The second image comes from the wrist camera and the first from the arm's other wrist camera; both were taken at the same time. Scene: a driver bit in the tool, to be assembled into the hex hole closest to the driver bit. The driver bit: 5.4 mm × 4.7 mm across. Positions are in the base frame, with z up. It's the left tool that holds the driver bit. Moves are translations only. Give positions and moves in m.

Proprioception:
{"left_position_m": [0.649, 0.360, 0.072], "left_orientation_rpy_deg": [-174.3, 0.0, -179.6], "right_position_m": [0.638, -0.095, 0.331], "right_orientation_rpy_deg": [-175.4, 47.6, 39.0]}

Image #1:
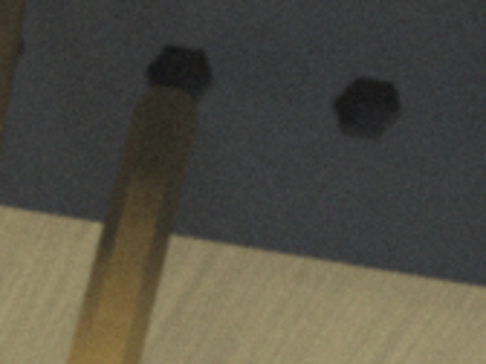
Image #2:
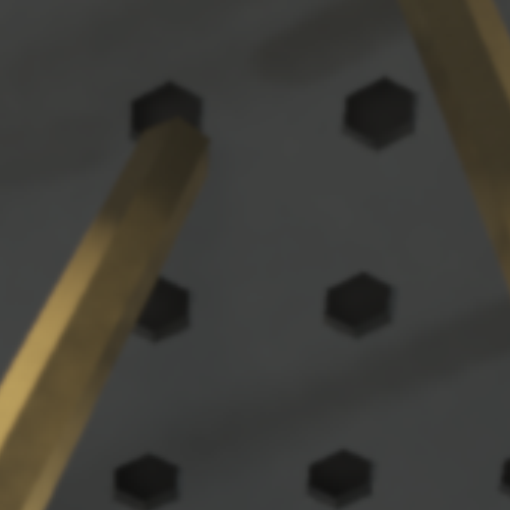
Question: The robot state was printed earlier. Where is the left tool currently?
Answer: [0.649, 0.360, 0.072]
